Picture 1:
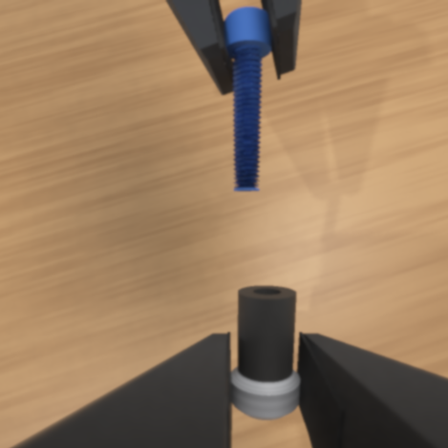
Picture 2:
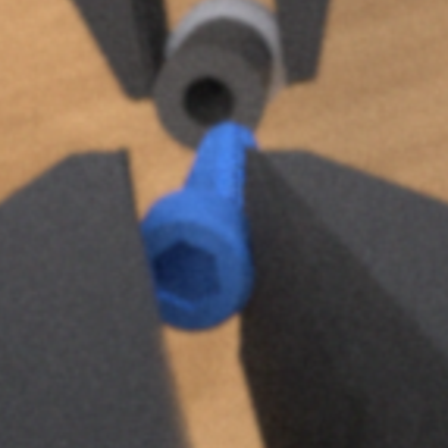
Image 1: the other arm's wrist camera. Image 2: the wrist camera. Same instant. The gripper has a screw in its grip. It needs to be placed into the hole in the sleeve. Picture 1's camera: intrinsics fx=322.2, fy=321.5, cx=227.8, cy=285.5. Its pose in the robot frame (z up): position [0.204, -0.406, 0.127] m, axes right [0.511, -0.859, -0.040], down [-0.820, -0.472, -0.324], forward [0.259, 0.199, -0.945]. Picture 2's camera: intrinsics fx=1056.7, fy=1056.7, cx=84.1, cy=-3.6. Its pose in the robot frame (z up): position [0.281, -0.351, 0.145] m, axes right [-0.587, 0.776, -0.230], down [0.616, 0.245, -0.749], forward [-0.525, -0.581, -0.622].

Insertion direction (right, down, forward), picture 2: [0.23, -0.17, 0.96]
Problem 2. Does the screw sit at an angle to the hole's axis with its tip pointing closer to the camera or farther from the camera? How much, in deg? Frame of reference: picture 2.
Farther, 2.0°
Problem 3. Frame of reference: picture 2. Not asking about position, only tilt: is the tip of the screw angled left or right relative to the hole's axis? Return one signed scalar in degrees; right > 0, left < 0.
0.8
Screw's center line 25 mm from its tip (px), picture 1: [247, 31]
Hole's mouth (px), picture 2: [208, 101]
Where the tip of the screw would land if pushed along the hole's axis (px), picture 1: [245, 292]
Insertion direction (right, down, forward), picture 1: [0.00, 0.98, 0.22]
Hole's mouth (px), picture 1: [266, 291]
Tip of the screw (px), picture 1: [246, 191]
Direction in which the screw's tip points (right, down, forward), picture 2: [0.23, -0.13, 0.96]
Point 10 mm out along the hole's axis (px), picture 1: [268, 240]
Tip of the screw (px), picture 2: [230, 151]
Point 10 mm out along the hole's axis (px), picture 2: [195, 130]
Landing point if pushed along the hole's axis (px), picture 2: [249, 92]
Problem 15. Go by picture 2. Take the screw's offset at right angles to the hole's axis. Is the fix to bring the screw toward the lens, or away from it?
Away from the lens, 2 mm.
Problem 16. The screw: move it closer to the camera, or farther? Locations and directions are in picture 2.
Farther
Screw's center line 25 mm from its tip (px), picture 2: [190, 263]
